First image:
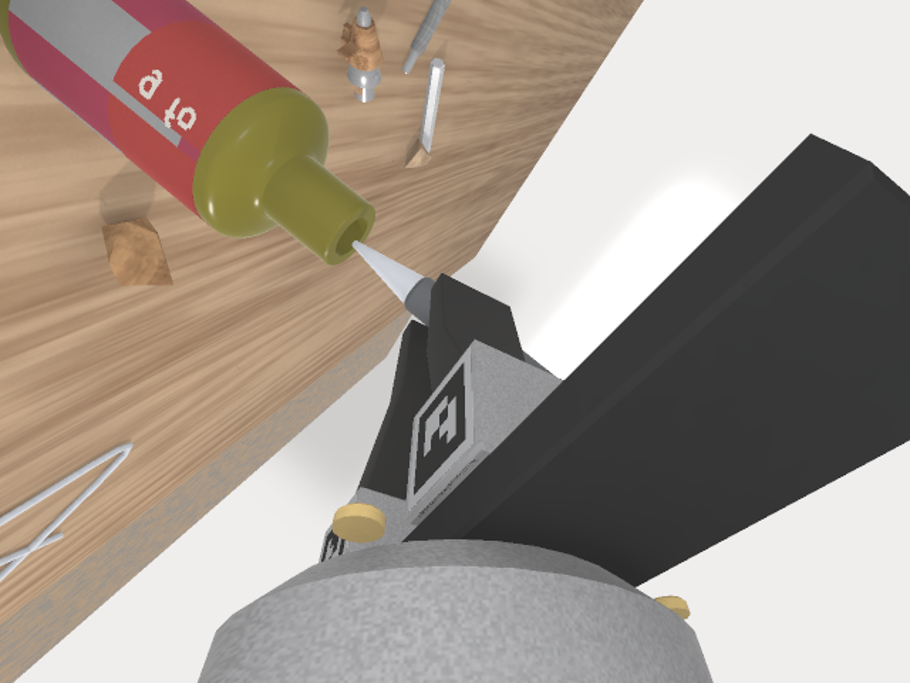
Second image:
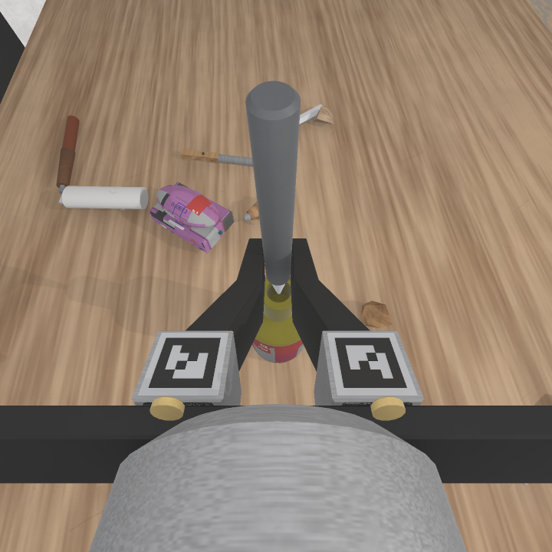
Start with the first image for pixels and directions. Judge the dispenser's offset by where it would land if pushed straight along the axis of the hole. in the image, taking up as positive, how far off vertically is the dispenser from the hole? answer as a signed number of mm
-1 mm

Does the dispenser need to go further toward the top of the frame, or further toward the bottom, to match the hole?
Further toward the top

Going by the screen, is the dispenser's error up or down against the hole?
The error is down on the screen.

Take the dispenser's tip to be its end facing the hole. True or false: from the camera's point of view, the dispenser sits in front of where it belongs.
True

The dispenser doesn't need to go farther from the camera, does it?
Yes, it does.

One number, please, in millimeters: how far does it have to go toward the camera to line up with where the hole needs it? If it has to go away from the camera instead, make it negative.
-1 mm
